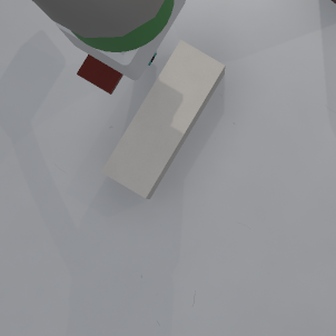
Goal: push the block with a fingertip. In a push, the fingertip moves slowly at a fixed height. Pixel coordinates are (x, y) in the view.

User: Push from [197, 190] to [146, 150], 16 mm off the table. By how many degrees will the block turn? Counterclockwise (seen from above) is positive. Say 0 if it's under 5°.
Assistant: -21
